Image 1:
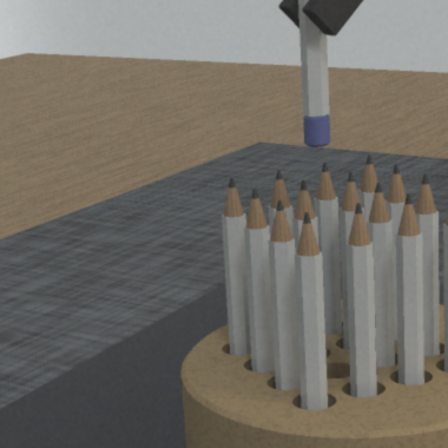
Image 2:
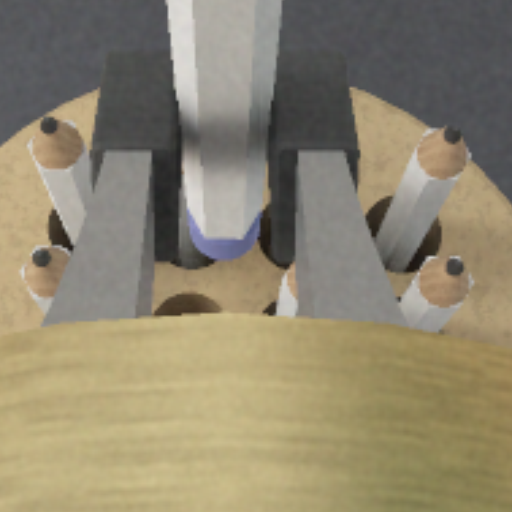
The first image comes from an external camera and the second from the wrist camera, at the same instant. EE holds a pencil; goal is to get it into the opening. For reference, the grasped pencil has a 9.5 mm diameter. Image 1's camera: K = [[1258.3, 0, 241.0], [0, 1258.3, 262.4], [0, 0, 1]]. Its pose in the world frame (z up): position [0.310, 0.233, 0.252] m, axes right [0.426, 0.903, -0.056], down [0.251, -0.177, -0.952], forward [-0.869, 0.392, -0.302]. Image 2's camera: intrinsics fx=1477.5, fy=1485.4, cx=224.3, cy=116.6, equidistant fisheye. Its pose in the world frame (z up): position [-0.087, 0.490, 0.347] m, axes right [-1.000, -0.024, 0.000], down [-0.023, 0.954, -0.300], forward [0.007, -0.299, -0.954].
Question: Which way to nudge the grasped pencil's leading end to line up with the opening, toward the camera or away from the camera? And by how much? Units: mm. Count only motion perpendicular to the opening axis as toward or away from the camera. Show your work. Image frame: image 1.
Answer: Lower end at (317, 144), opening at (336, 370)
Gap along the axis ≈ 86.4 mm
Pushed straight in, it lands at (325, 365)
Its miss has a component of 5.6 px away from the camera
Scale that way ≈ 1.01 px/mm
Offset = 5.6 / 1.01 = 5.5 mm
Answer: 5.5 mm toward
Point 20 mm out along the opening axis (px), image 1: (334, 321)
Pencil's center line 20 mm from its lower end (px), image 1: (315, 90)
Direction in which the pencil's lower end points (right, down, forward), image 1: [0.06, 0.95, 0.30]
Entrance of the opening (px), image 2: (189, 333)
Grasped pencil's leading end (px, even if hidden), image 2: (224, 227)
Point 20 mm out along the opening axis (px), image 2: (186, 315)
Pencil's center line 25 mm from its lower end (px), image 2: (224, 179)
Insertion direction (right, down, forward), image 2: [0.00, 0.30, 0.95]
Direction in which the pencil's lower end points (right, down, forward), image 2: [0.00, 0.30, 0.95]
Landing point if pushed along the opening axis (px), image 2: (224, 330)
